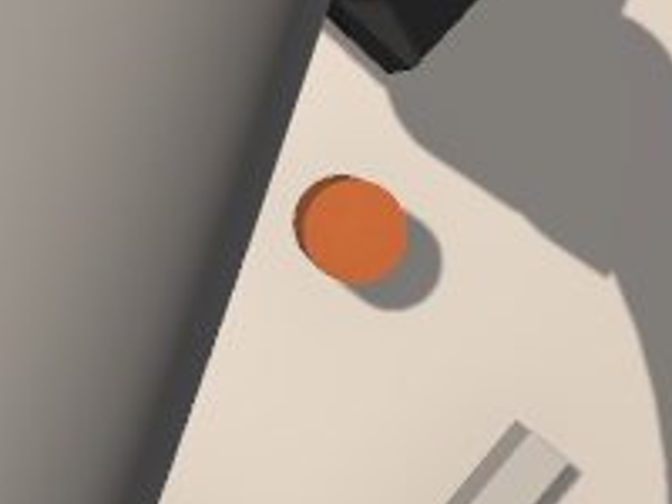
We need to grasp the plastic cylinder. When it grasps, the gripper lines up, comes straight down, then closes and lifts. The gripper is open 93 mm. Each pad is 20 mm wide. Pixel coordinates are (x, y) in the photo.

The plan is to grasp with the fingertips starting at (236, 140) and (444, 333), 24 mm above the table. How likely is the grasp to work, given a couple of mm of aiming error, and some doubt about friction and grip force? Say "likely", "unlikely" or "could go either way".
likely
